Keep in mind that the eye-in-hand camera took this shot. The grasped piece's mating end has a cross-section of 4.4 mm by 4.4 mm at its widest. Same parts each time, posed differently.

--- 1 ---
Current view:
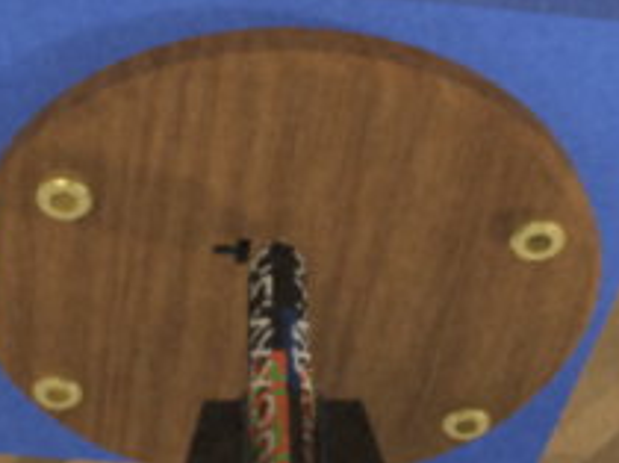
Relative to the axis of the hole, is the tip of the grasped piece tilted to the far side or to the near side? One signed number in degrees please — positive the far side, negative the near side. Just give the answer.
1

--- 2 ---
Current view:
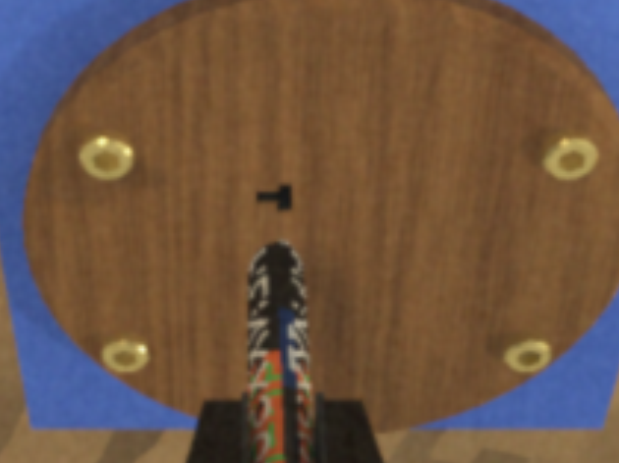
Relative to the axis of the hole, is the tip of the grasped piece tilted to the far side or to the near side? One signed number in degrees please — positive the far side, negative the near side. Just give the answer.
0

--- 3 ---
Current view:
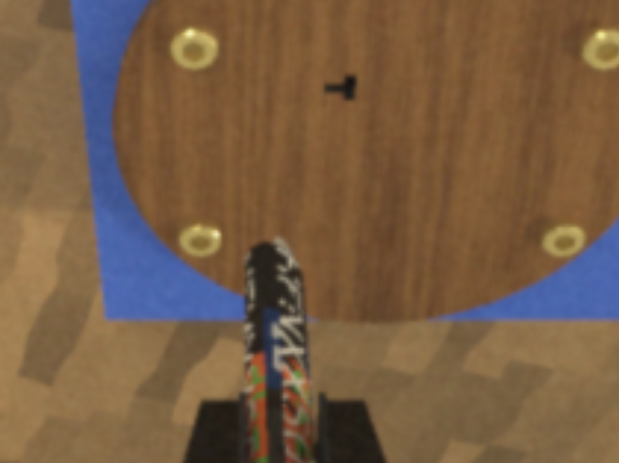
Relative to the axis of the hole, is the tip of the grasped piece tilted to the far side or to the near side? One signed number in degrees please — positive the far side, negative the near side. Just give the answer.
-1

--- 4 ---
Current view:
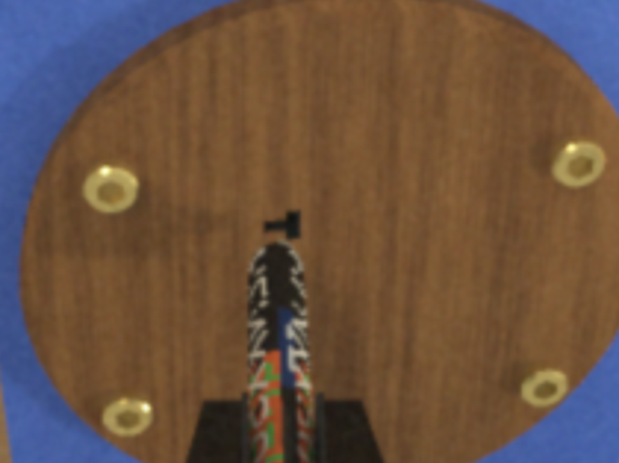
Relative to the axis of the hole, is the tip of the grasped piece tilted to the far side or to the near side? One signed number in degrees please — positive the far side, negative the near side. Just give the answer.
-6

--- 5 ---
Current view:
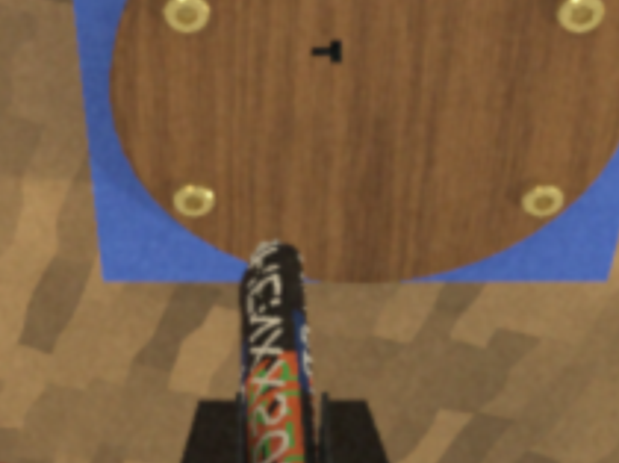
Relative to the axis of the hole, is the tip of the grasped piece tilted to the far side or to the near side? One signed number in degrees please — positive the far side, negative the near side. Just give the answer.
0

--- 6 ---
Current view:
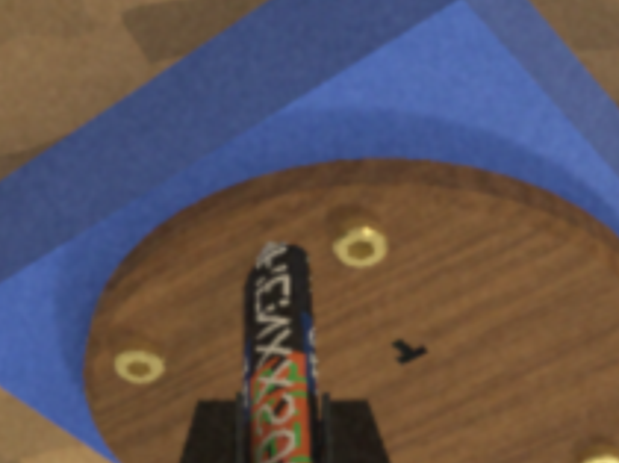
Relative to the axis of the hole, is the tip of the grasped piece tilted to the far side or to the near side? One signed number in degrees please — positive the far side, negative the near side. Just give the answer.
0

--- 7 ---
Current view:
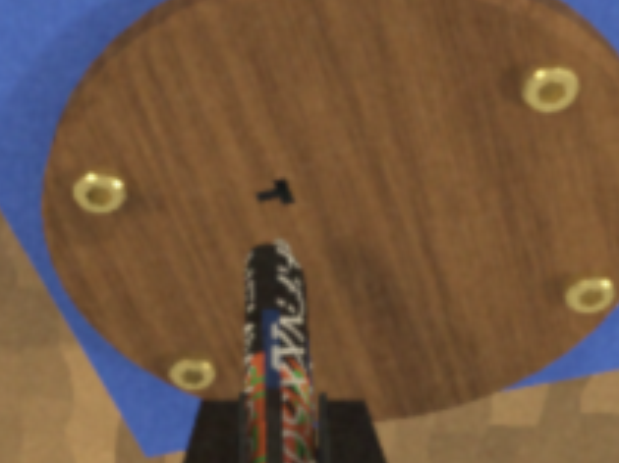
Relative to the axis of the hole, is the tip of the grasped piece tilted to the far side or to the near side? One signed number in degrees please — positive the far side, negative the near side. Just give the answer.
0

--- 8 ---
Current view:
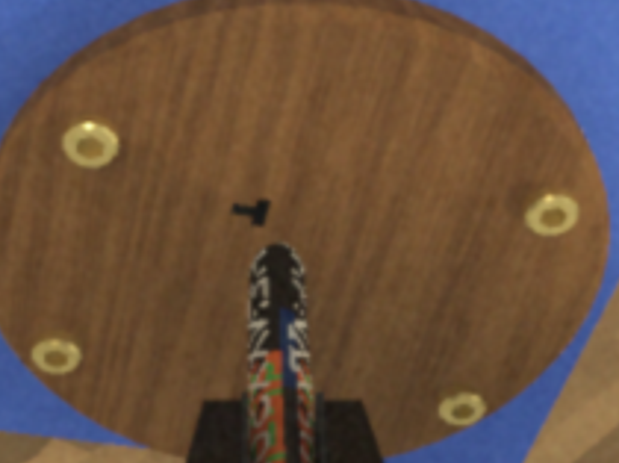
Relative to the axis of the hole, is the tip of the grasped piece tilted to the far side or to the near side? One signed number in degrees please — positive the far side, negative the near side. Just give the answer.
-1
